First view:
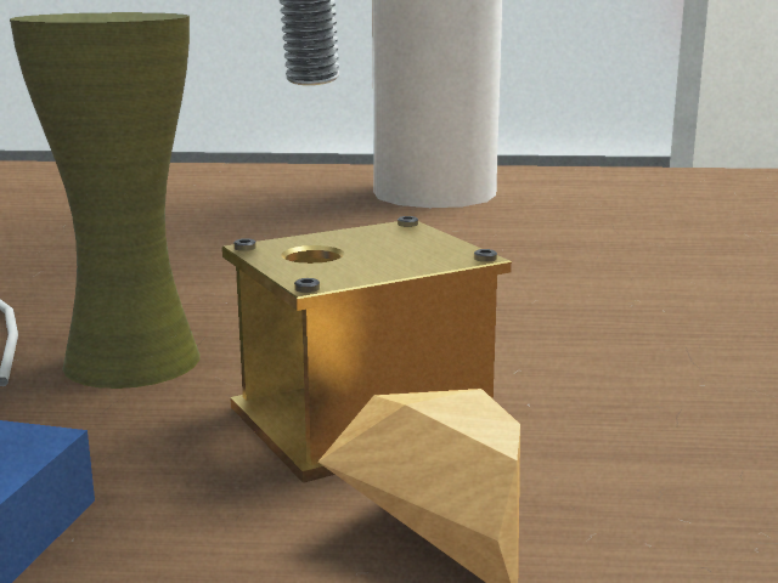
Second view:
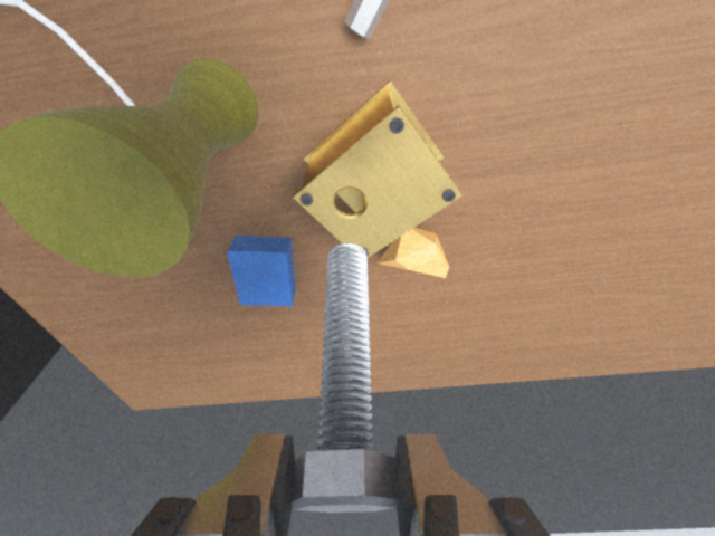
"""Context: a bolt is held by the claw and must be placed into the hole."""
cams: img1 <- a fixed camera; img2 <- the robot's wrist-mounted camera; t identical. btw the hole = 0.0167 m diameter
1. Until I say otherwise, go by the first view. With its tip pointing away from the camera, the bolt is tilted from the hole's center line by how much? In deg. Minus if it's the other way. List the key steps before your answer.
If it were straight, the bolt would be seen about 84° from end-on
It's seen about 72° from end-on
Its rear end leans 84 - 72 = 12° nearer to the camera, so its tip points further from the camera
So: 12
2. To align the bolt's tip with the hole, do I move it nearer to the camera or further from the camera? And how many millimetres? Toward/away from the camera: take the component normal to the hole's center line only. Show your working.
The first view: tip at (313, 77), hole at (312, 254)
The second view: tip at (347, 255), hole at (349, 203)
Let g be the gap along the axis, d the offset away from the first view's camera, and s the offset to the right in the first view
s ≈ 1.4 mm
In the first view it looks 51.0 mm out along the axis: 0.96 g + 0.28 d = 51.0
In the second view it looks 20.8 mm out along the axis: 0.48 g - 0.83 d - 0.27 s = 20.8
Solving: g = 51.8 mm, d = 4.5 mm
So: 4.5 mm nearer
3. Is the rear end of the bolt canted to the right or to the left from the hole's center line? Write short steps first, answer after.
Tip at (313, 77)
20 mm back along its center line: (307, 7)
If it were straight, that would be at (311, 5)
The difference has a component of 3.5 px to the left
At about 3.57 px/mm, that's 3.5 / 3.57 = 1.0 mm
Its rear end leans asin(1.0 / 20) = 3° that way, so its tip points to the right
So: left
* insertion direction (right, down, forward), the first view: [0.00, 0.95, 0.32]
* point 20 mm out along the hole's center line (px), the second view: (349, 223)
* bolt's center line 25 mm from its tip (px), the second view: (347, 308)
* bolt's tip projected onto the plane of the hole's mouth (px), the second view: (349, 194)
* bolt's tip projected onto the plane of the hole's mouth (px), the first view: (317, 249)
